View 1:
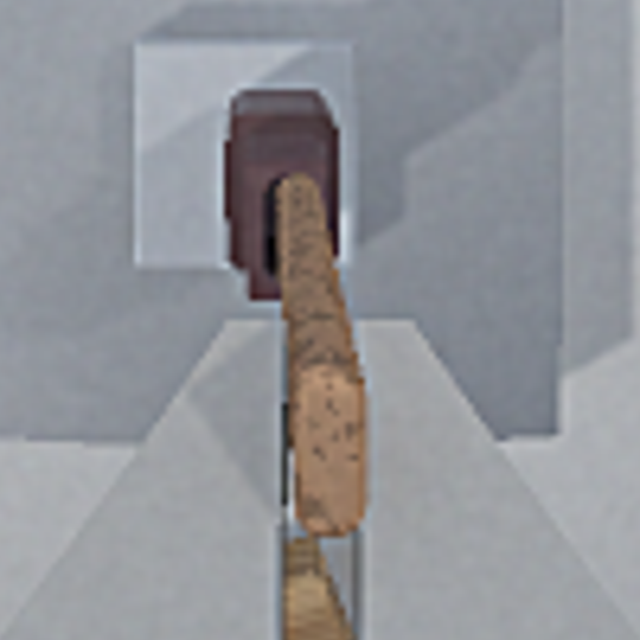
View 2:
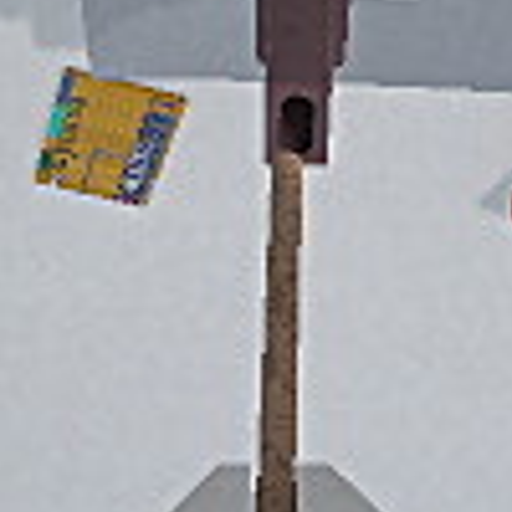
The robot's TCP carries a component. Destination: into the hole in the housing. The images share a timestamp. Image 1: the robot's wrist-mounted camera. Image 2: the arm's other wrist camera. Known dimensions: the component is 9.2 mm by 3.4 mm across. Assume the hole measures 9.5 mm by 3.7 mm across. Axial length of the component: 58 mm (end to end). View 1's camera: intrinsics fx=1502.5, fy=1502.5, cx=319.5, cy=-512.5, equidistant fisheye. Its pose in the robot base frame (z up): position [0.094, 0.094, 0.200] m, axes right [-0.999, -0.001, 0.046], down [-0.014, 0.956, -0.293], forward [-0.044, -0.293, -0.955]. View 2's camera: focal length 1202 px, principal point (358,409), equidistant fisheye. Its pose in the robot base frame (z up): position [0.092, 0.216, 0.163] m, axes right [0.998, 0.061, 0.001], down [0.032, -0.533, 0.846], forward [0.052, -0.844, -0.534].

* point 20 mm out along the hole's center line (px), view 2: (290,266)
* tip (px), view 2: (287,178)
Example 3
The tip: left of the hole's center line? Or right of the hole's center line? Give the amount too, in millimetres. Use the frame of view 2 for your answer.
1 mm left
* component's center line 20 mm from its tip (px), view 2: (281,325)
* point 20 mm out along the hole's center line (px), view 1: (293,280)
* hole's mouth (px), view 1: (287,230)
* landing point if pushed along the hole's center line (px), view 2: (289,138)
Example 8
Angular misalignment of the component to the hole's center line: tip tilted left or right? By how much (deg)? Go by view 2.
0°
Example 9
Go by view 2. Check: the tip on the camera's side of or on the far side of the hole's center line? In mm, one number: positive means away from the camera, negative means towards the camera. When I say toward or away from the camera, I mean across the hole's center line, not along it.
2
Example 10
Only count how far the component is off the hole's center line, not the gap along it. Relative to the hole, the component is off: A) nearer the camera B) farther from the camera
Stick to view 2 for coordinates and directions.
B
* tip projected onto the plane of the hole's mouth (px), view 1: (296,212)
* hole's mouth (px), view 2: (296,128)
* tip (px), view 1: (298,225)
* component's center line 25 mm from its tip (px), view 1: (307,293)
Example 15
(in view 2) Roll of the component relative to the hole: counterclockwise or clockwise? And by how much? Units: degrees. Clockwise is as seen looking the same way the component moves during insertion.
0°
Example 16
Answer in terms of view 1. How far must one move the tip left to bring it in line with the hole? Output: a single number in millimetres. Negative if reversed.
1
